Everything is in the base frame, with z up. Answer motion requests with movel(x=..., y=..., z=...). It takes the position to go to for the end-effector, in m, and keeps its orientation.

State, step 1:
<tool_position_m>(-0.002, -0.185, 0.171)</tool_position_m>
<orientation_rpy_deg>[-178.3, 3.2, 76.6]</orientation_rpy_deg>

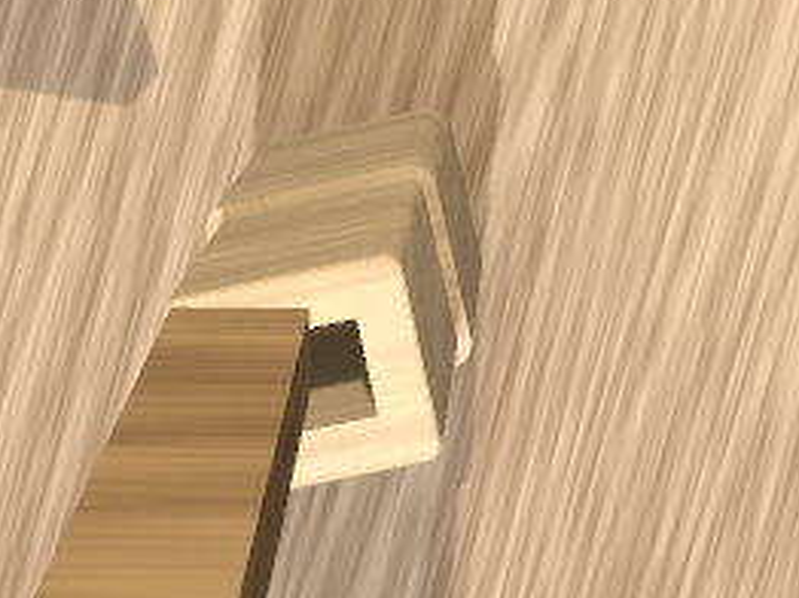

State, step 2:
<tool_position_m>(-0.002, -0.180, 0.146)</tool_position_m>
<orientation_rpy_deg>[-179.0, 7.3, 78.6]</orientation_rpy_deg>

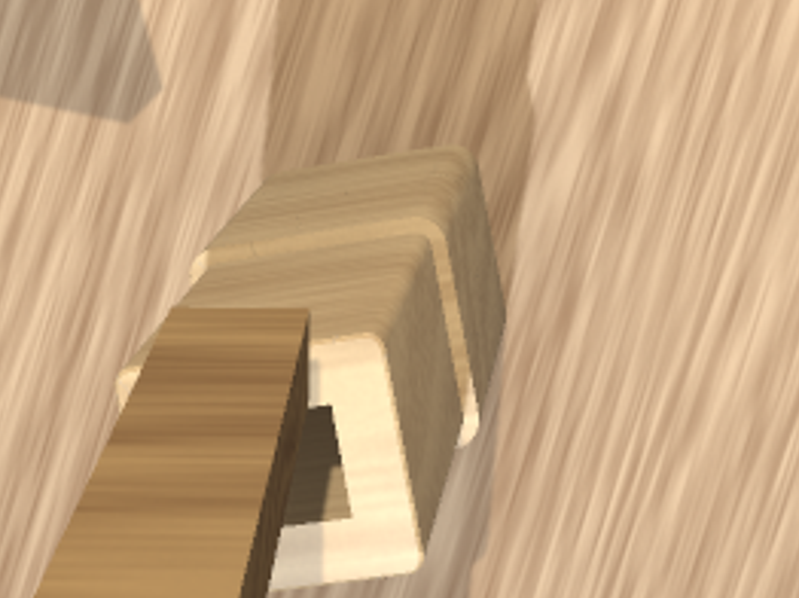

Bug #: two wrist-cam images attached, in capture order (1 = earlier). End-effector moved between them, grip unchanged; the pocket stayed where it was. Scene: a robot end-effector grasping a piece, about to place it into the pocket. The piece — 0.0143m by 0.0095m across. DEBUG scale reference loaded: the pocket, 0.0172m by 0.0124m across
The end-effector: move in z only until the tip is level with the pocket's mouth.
movel(x=-0.002, y=-0.180, z=0.136)
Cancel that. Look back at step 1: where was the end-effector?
(-0.002, -0.185, 0.171)
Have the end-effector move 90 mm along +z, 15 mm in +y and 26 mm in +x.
movel(x=0.024, y=-0.165, z=0.236)
